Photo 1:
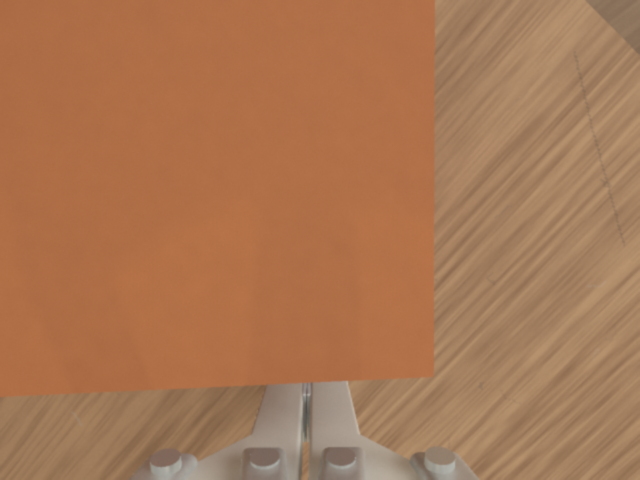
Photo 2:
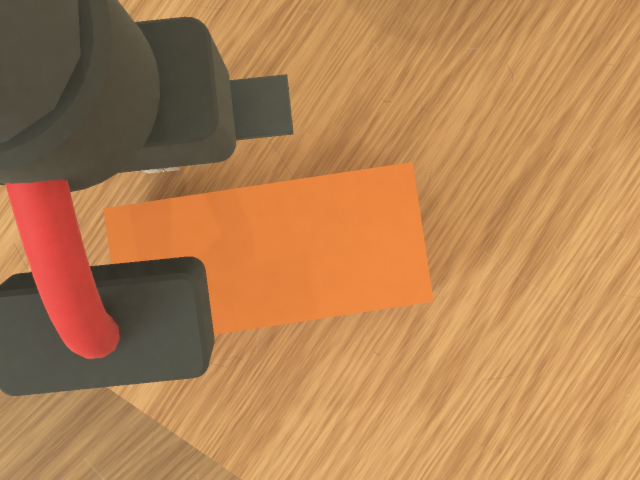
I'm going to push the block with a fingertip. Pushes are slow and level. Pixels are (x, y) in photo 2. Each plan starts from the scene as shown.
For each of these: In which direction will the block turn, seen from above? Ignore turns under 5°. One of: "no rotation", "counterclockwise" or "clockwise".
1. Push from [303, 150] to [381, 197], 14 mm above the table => clockwise
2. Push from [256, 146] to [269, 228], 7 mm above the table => no rotation
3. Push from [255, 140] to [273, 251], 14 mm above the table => no rotation
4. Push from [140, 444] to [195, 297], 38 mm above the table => clockwise
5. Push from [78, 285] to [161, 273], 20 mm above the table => no rotation
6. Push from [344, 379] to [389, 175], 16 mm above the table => counterclockwise
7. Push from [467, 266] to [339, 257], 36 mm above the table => no rotation
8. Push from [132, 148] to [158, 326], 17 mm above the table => counterclockwise
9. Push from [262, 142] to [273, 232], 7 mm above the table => no rotation
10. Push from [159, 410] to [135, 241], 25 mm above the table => clockwise
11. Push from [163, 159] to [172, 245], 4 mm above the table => counterclockwise
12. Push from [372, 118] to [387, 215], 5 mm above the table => clockwise
